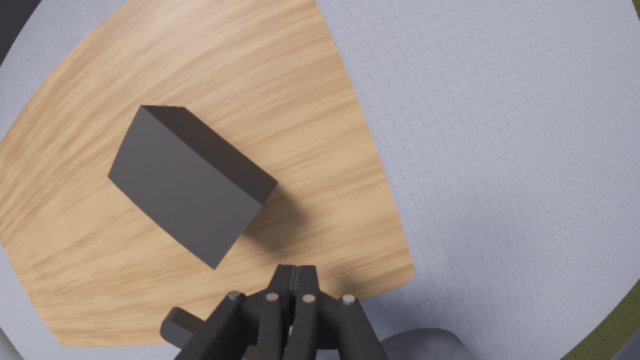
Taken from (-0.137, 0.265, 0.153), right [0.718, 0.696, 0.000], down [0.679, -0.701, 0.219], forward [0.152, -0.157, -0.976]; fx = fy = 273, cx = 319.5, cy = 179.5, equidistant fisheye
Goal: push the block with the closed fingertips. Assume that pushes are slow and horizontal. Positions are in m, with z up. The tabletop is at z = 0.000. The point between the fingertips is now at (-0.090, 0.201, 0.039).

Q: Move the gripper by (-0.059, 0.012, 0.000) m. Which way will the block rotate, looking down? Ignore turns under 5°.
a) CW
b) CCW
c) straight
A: b

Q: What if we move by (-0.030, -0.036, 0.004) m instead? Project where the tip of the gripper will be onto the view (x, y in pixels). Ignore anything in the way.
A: (209, 289)

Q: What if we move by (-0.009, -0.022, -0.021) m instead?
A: (264, 275)

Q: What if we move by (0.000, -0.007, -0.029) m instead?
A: (293, 263)

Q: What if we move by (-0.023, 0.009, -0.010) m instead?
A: (277, 234)

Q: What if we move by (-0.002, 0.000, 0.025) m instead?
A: (289, 313)
